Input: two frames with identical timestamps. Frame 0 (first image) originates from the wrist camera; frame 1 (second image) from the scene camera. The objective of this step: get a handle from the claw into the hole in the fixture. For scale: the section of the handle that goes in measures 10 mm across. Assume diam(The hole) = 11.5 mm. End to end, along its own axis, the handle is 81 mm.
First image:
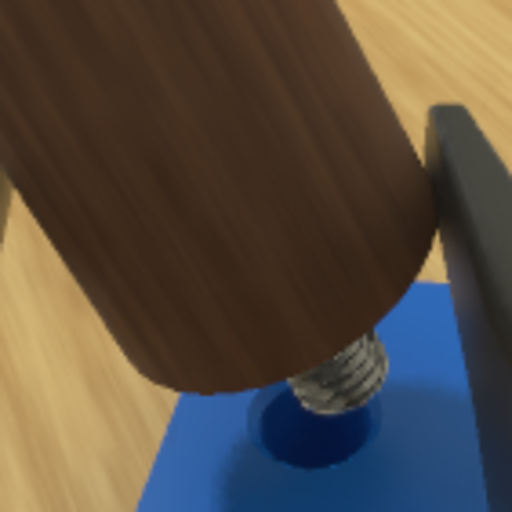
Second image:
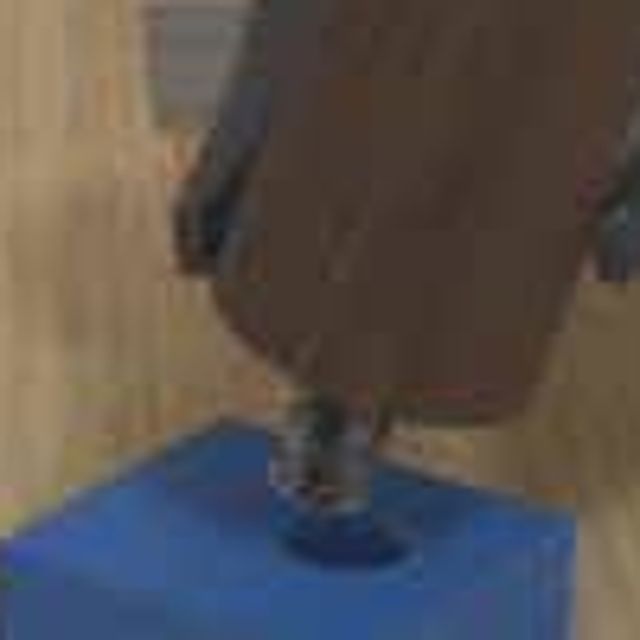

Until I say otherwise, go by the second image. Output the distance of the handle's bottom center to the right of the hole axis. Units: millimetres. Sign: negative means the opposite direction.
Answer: -3.3
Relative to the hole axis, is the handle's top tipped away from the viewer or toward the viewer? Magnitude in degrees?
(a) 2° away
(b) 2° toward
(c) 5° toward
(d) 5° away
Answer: c
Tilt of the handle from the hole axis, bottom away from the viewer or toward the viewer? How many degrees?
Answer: away, 5°
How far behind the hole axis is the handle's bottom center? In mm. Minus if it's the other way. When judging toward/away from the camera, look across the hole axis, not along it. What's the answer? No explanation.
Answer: 1.1
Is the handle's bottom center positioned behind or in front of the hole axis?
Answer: behind
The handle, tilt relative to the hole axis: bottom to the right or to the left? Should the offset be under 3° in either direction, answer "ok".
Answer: left
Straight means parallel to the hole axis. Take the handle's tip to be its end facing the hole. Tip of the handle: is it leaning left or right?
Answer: Left.
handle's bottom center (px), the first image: (344, 377)
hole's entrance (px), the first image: (313, 415)
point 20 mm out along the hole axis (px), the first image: (292, 263)
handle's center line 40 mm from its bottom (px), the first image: (158, 64)
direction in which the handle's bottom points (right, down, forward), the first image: [0.43, 0.76, 0.49]
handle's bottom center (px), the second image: (314, 486)
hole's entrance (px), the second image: (347, 540)
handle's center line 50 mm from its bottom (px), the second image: (492, 29)
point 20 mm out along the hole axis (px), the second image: (355, 344)
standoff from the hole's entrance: 4.9 mm
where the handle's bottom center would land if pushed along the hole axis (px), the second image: (313, 533)
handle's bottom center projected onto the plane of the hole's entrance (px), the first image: (348, 413)
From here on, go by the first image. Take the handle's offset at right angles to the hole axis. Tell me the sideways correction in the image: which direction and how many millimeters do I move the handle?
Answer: Left, 3.5 mm
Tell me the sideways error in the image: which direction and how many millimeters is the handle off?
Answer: Right, 3.5 mm
